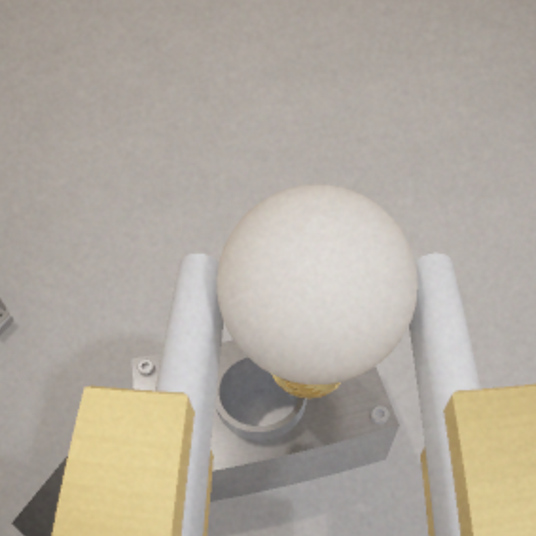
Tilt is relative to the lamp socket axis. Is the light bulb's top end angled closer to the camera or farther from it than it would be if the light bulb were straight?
It's angled closer to the camera.

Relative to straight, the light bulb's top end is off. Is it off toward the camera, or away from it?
toward

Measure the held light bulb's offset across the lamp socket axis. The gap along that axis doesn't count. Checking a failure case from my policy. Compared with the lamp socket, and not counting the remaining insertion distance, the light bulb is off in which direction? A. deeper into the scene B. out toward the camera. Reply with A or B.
A

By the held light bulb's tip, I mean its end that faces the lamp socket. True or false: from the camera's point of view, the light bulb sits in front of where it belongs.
False

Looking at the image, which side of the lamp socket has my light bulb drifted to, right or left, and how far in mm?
Right, 16.8 mm

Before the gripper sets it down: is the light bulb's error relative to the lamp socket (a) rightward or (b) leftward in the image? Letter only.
a

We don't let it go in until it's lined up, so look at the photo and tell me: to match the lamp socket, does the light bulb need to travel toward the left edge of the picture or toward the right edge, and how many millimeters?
Toward the left edge, 16.8 mm
